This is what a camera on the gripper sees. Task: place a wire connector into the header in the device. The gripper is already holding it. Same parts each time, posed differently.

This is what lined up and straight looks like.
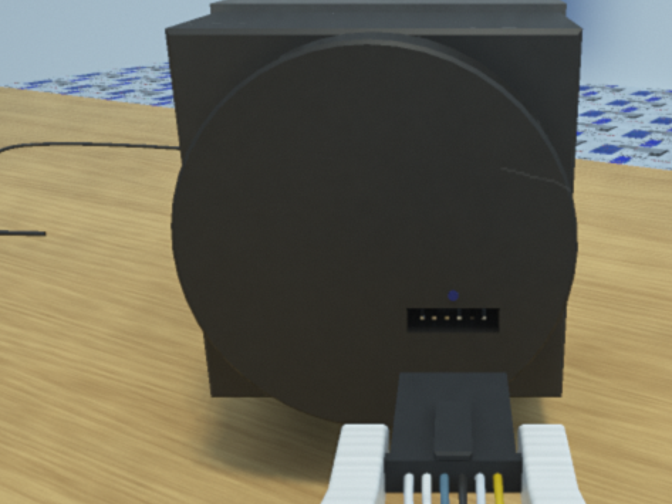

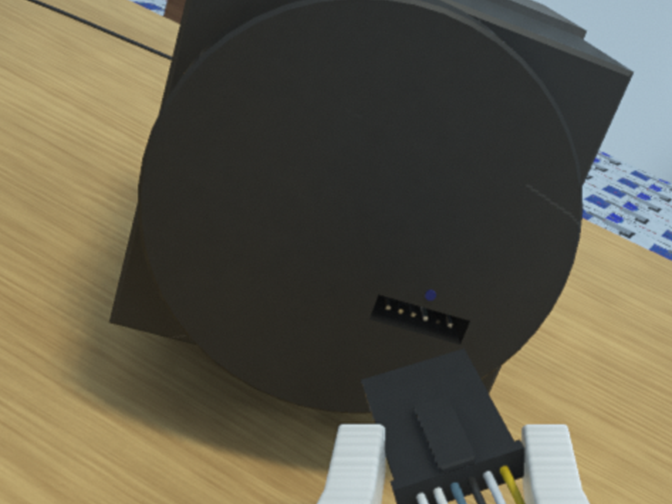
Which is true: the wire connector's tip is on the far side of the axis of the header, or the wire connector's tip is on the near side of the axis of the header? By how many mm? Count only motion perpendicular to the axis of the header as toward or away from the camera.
0.1 mm to the far side

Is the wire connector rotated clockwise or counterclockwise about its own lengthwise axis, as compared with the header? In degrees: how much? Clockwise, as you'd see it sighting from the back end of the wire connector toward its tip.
32° counterclockwise

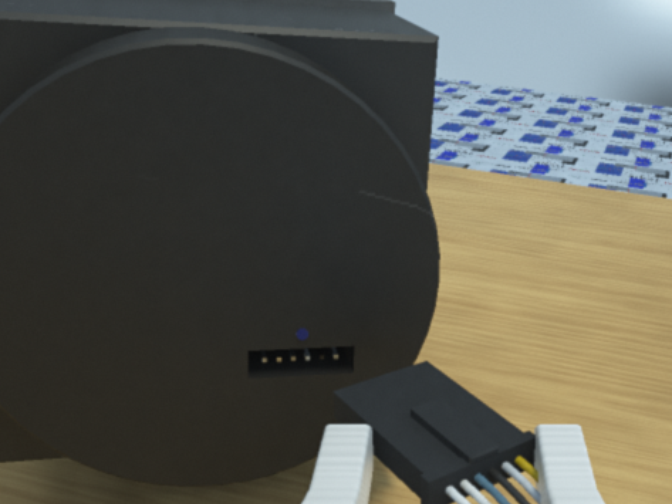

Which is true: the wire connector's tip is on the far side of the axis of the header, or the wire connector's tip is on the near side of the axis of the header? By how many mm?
3.0 mm to the far side

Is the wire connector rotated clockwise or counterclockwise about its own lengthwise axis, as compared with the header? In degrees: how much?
5° counterclockwise

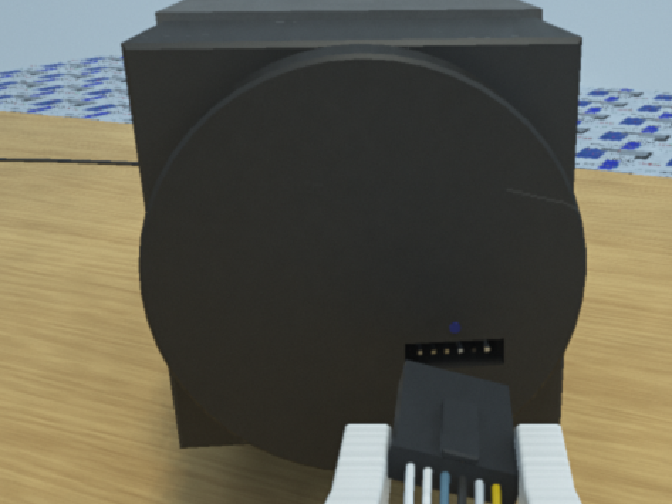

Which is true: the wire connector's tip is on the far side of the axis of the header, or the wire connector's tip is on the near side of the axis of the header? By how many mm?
0.9 mm to the near side

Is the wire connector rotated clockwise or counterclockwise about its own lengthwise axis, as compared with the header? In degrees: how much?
16° clockwise

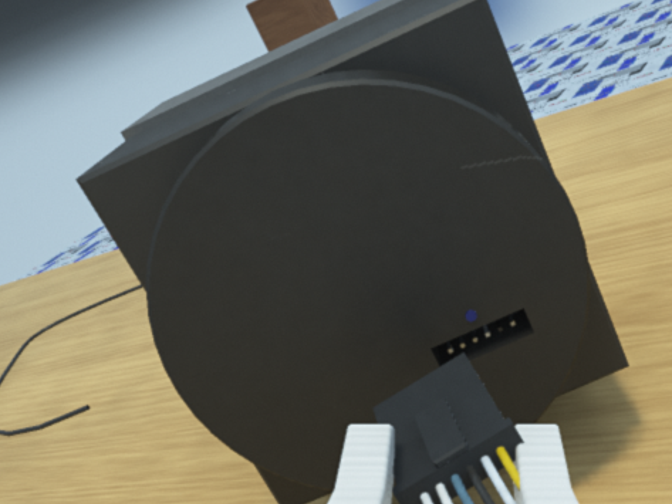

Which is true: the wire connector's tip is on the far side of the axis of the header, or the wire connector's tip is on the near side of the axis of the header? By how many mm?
1.5 mm to the far side

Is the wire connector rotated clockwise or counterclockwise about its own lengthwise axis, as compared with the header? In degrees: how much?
5° counterclockwise

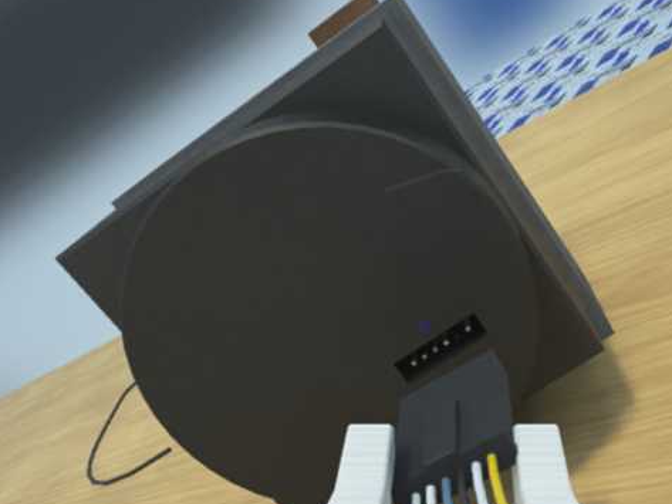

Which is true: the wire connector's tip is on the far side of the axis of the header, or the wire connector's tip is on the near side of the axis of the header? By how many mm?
1.1 mm to the near side

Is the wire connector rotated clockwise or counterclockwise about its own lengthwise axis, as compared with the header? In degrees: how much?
3° clockwise

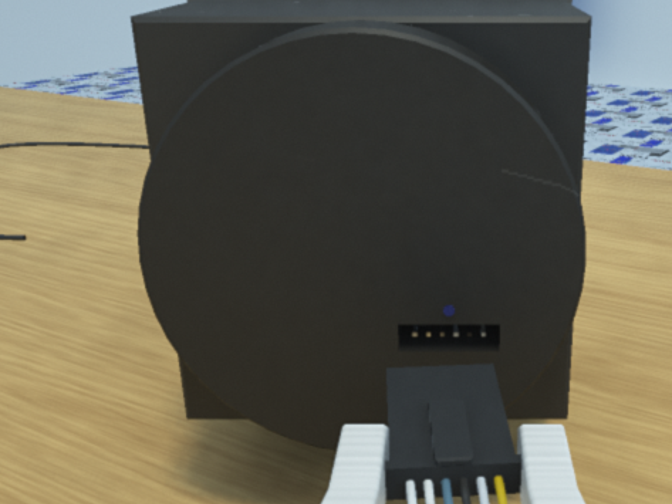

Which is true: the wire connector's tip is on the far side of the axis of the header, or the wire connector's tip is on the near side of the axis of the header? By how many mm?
2.0 mm to the far side

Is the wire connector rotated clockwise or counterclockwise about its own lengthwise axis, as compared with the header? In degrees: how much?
0°

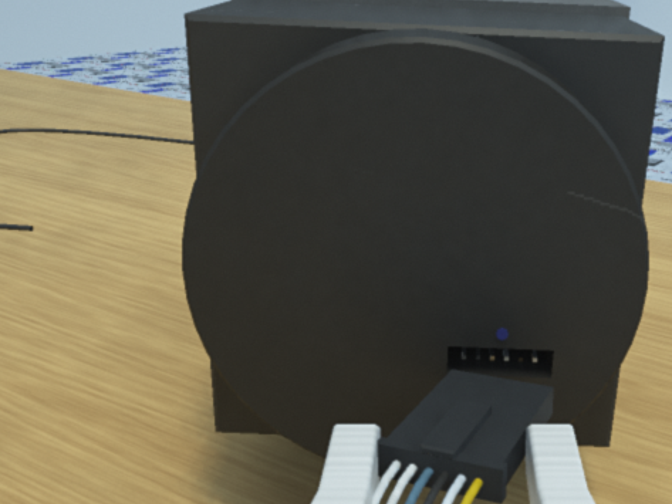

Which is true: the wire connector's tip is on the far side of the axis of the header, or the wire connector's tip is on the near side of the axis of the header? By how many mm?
2.4 mm to the far side

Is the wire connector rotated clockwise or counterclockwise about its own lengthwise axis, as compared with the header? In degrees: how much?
3° counterclockwise
